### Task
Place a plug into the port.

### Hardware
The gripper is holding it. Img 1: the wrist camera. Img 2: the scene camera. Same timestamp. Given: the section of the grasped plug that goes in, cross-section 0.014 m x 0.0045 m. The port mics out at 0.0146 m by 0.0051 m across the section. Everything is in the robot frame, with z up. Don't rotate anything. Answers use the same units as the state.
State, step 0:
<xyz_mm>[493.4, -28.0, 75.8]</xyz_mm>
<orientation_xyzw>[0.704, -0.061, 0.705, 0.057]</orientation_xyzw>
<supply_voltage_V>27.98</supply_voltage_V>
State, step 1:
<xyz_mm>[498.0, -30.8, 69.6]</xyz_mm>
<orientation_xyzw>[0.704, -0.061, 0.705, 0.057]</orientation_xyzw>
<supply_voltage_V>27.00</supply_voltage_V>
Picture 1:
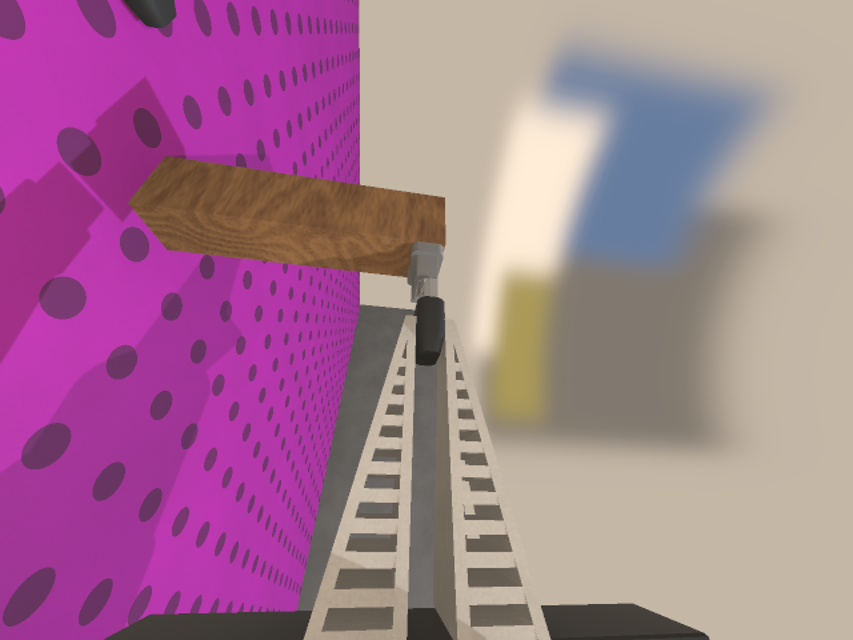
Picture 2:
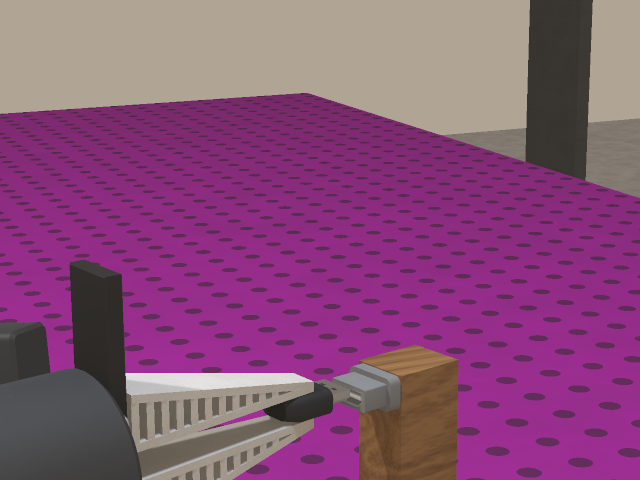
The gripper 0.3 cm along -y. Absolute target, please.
[498.0, -33.8, 69.6]
